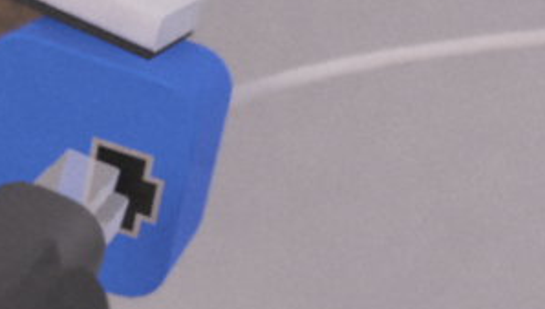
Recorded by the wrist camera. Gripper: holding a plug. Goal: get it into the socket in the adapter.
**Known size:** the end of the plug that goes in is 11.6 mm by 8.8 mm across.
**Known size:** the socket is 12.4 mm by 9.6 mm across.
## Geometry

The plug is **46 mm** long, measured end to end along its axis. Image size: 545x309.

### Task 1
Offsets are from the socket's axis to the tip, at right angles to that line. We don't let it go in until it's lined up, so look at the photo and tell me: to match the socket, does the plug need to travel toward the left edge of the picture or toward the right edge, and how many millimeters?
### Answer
Toward the left edge, 3.6 mm
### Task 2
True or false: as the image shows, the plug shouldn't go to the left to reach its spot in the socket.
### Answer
False
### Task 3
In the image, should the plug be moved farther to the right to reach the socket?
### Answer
No
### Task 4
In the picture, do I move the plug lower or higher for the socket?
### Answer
Move it lower in the picture.
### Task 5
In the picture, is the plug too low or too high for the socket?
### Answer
It's too high in the picture.
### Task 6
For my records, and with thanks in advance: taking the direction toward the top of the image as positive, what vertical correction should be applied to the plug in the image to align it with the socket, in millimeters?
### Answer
-6.5 mm
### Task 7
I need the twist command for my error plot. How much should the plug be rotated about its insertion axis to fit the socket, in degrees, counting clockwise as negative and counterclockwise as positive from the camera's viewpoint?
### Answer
6°
